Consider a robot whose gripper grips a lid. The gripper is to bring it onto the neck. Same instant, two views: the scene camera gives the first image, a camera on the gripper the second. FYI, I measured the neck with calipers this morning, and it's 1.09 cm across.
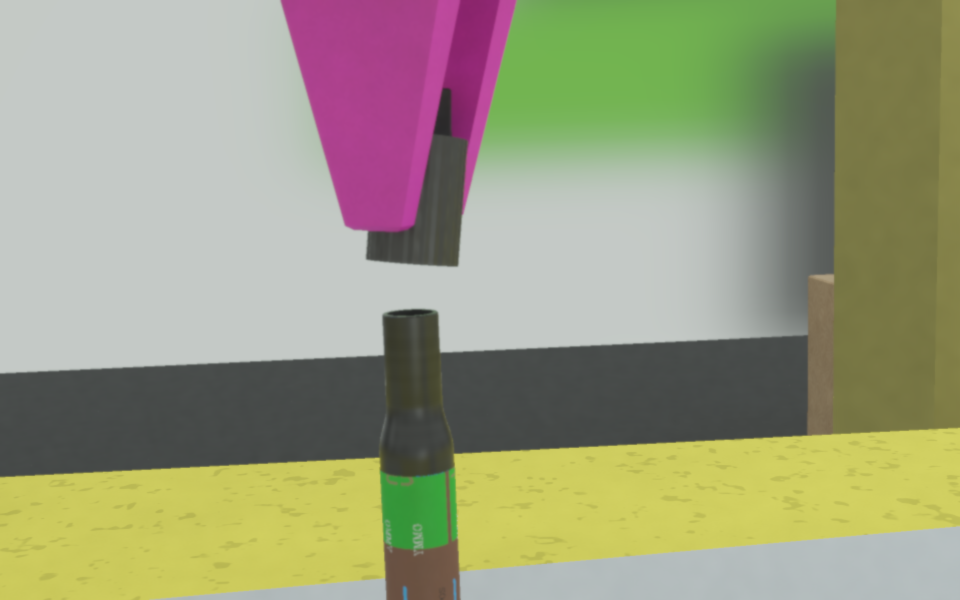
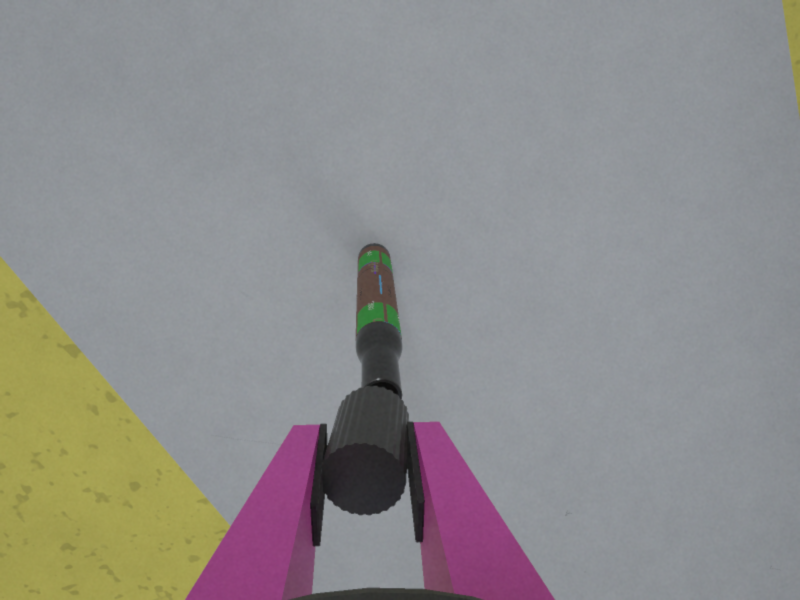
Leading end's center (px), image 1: (412, 263)
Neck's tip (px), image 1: (410, 312)
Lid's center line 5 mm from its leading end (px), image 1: (413, 237)
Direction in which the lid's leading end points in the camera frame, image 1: [-0.08, 1.00, 0.06]
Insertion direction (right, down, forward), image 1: [0.04, 0.99, 0.14]
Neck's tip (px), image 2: (381, 396)
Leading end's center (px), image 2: (373, 418)
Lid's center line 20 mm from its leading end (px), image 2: (364, 467)
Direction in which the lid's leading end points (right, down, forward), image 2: [0.04, -0.32, 0.95]
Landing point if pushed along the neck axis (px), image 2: (372, 396)
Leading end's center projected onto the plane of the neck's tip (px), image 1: (414, 310)
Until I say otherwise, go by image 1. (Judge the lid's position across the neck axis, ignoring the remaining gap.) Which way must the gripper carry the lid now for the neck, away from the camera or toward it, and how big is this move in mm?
Toward the camera, 2.3 mm.
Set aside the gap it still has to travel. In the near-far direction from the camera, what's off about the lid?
It's too far from the camera.
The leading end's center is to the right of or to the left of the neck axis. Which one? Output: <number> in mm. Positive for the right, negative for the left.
0.8
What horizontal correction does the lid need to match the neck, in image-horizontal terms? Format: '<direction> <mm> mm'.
left 0.8 mm
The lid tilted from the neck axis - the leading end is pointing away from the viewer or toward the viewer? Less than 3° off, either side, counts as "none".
Toward
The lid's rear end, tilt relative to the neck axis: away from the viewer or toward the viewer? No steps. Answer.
Away
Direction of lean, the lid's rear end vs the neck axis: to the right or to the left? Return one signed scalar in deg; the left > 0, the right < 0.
-7
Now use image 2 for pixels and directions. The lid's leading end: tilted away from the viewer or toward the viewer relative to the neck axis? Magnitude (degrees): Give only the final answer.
Away, 5°
